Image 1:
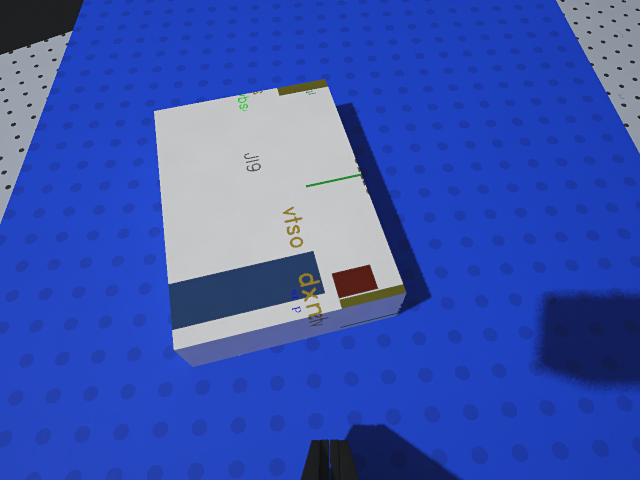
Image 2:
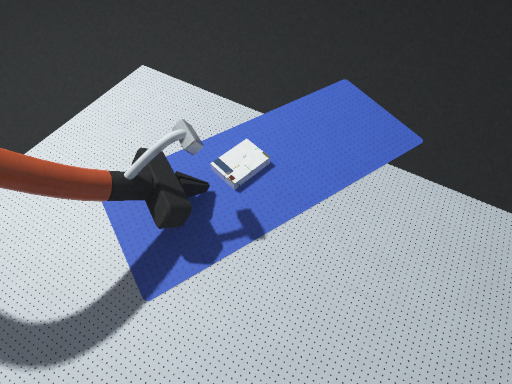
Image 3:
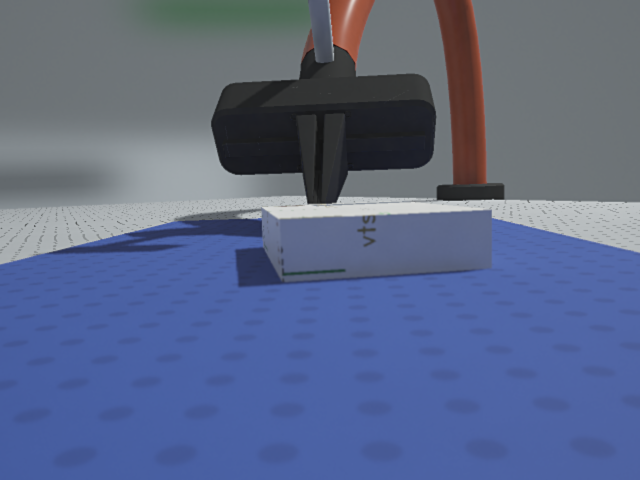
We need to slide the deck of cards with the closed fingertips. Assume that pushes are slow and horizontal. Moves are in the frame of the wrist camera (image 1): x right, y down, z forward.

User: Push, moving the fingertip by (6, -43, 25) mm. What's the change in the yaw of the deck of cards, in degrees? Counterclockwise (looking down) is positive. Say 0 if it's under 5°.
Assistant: 8
